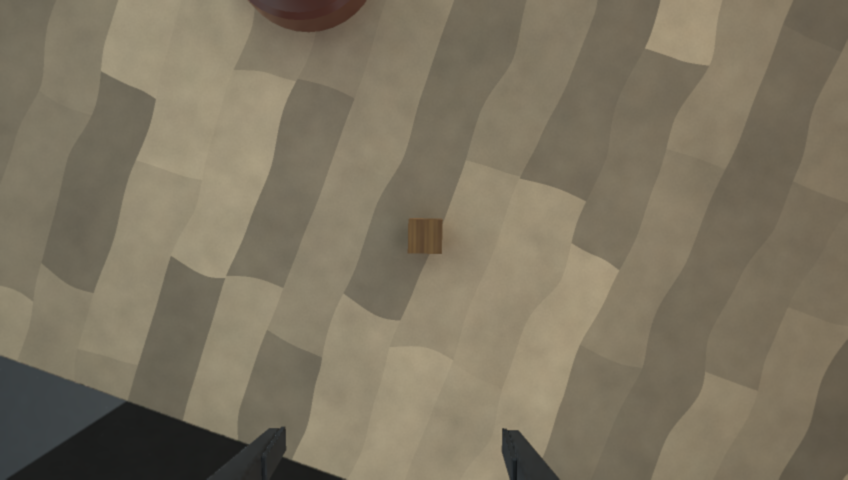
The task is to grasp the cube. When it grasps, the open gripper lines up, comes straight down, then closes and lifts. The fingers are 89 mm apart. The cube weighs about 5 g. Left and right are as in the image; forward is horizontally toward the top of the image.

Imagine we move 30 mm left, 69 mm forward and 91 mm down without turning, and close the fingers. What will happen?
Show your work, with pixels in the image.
Open fingertips: (285, 248) and (429, 248)
Their height above the table: 11 mm
Way in: a finger hits the cube at (431, 242).
Answer: A finger hits the cube on the way in.

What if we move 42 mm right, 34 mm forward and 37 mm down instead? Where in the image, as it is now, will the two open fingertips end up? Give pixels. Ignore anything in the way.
(395, 331) and (576, 332)

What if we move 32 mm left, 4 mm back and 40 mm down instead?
(251, 400) and (425, 402)

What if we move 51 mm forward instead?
(282, 317) and (503, 318)

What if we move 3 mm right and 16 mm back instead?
(295, 475) and (509, 477)
